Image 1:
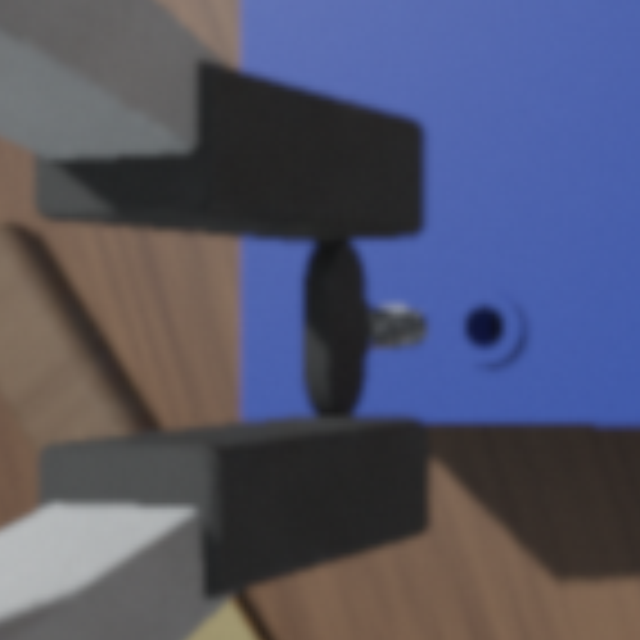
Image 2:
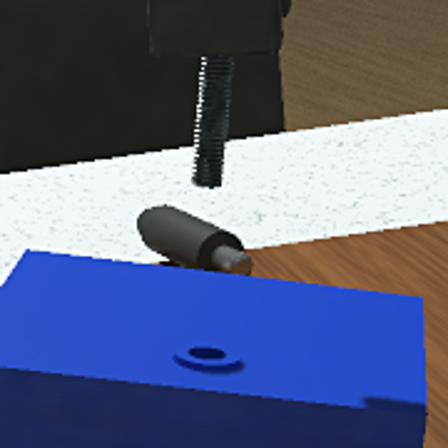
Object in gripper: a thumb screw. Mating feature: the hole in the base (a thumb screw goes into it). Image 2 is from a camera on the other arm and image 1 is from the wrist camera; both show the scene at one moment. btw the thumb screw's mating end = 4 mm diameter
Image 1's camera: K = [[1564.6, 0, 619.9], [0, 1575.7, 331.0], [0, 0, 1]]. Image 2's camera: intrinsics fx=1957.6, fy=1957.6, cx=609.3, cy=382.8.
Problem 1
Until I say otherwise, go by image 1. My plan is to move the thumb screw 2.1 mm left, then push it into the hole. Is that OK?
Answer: Not yet. That move goes the wrong way. Shift the thumb screw 2.1 mm right. Then slide it straight in.
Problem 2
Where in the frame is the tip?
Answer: (410, 327)
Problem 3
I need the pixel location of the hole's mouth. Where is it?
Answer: (484, 327)
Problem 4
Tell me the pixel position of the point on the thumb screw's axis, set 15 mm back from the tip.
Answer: (362, 328)
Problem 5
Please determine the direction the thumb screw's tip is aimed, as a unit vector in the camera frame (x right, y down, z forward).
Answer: [0.15, -0.01, 0.99]
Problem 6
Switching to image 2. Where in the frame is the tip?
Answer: (206, 184)
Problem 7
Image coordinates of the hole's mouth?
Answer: (207, 353)
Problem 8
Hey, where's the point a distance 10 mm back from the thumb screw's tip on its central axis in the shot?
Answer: (213, 105)
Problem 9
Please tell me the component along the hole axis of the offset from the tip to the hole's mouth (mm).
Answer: 22.0
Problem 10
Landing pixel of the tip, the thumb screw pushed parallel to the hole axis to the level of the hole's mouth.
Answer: (190, 351)
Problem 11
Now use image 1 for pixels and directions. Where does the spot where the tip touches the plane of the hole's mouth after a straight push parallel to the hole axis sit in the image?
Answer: (465, 327)
